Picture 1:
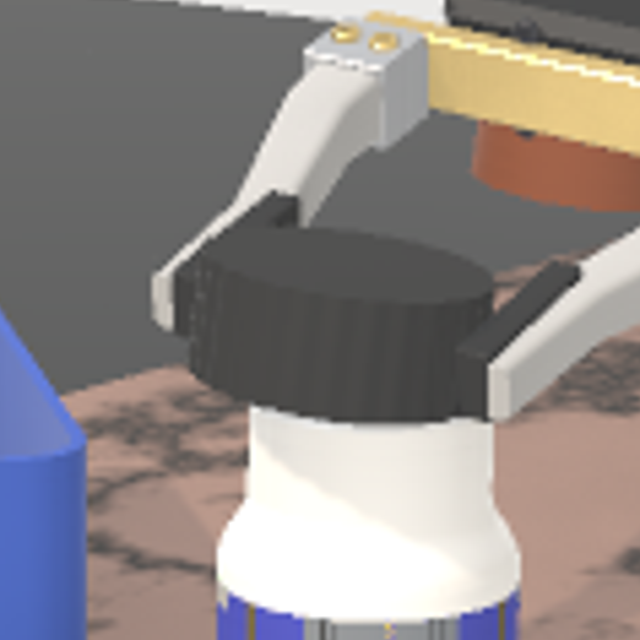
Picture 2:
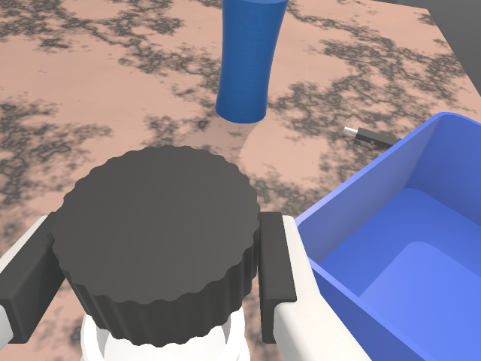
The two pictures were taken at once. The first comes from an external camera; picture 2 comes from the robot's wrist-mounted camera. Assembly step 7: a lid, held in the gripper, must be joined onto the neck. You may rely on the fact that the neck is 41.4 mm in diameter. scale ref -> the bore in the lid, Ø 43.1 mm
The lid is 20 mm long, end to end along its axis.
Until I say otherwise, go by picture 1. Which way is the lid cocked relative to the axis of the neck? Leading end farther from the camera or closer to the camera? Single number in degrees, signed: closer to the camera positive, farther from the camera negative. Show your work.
If it were straight, the lid would be seen about 76° from end-on
It's seen about 75° from end-on
Its top leans 76 - 75 = 1° closer to the camera, so its leading end points farther from the camera
So: -1

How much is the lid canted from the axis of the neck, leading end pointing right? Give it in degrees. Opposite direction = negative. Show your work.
Leading end at [332, 381]
20 mm back along its center line: [348, 264]
If it were straight, that would be at [334, 263]
The difference has a component of 14.1 px right
At about 6.13 px/mm, that's 14.1 / 6.13 = 2.3 mm
Its top leans asin(2.3 / 20) = 7° that way, so its leading end points left
So: -7

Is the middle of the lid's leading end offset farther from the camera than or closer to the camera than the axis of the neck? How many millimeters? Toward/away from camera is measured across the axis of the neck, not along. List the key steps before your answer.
Picture 1: leading end at [332, 381], neck at [371, 396]
Picture 2: leading end at [169, 258], neck at [165, 318]
Let g be the gap along the axis, d the offset away from picture 1's camera, and s the offset to the right in picture 1
s ≈ -6.5 mm
In picture 1 it looks 2.3 mm out along the axis: 0.97 g + 0.25 d = 2.3
In picture 2 it looks 15.5 mm out along the axis: 0.48 g - 0.82 d - 0.31 s = 15.5
Solving: g = 5.7 mm, d = -13.1 mm
So: 13.1 mm closer
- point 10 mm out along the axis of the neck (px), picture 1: [372, 338]
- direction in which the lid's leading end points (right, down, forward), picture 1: [-0.10, 0.95, 0.30]
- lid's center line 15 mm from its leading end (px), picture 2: [161, 224]
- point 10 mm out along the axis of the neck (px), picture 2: [164, 297]
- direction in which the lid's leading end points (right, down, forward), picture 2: [0.00, 0.71, 0.70]
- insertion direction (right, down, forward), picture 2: [-0.11, 0.74, 0.67]
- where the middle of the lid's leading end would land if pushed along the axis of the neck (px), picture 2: [169, 271]
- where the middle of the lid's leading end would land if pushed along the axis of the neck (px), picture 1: [332, 415]

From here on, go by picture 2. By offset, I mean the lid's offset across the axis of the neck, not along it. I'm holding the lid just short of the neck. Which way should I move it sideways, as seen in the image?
Left.

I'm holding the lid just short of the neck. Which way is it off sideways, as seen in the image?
Right.
